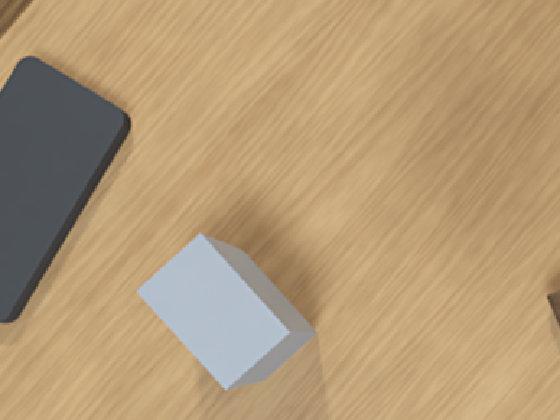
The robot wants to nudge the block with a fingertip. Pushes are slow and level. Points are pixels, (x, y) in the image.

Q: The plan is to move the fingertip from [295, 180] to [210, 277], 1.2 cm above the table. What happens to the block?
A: It slides, and turns counterclockwise by about 35° (seen from above).
